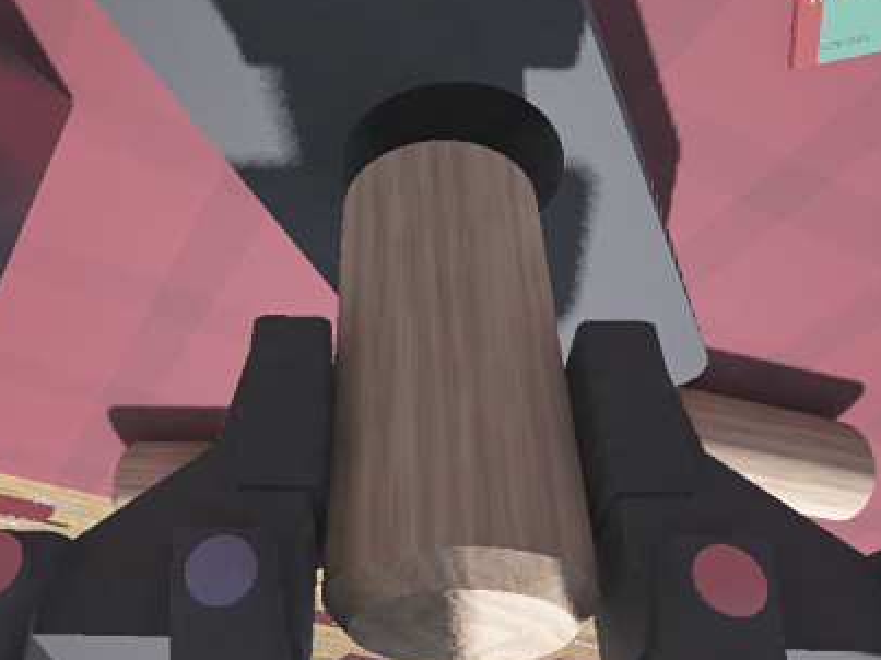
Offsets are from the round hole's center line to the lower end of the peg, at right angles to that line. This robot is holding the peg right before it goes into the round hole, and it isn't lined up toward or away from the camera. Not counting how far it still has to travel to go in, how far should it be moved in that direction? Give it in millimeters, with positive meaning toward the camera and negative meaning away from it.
-2 mm
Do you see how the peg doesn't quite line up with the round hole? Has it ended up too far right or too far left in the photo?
It's ended up too far left.
